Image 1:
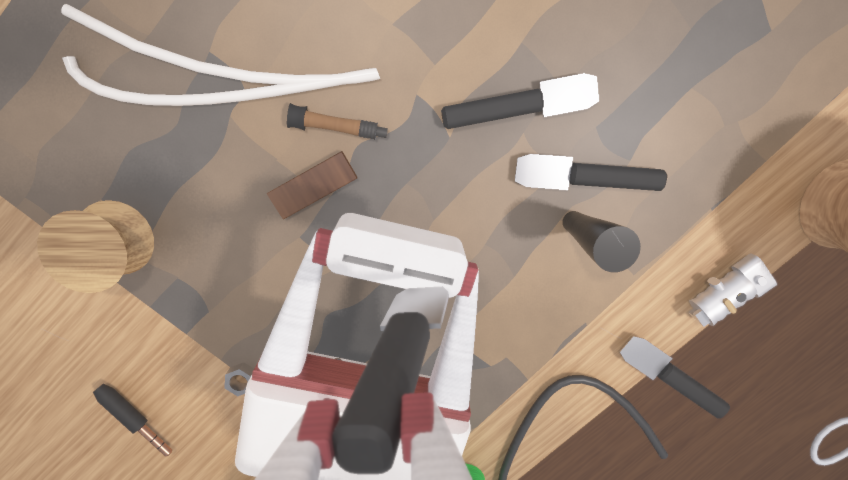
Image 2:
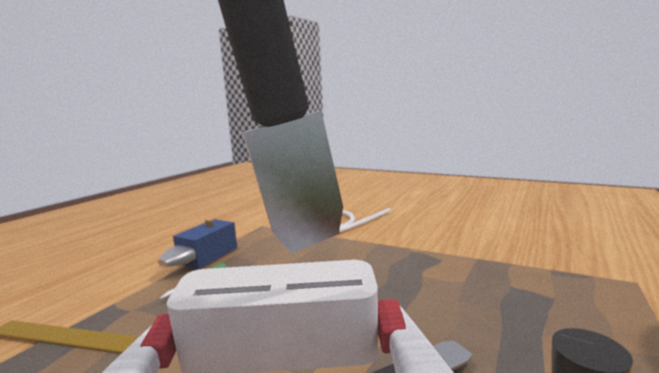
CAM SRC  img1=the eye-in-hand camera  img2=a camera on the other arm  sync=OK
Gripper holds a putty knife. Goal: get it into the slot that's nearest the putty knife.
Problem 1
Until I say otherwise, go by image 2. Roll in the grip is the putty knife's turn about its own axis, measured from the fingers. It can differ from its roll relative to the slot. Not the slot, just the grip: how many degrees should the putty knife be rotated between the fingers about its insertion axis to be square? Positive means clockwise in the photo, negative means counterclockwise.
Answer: 3.2°

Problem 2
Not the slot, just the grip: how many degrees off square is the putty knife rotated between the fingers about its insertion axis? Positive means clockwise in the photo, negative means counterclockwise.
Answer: -3.2°

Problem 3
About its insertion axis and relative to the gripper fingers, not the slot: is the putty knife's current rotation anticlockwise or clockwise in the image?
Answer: anticlockwise

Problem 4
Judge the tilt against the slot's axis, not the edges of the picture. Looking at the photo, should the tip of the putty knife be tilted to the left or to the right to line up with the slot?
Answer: To the left.

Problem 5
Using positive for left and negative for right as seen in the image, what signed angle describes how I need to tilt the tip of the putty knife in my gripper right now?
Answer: 10.0°

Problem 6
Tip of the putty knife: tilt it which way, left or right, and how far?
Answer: 10.0° to the left

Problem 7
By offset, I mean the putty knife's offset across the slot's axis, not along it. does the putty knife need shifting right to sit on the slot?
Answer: yes

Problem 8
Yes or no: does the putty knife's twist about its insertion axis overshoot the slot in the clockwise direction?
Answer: No

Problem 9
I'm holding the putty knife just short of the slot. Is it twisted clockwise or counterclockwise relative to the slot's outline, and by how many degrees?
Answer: Counterclockwise, 21.2 degrees.

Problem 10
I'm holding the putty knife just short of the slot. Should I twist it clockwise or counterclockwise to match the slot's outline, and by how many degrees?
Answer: Clockwise, 21.2 degrees.
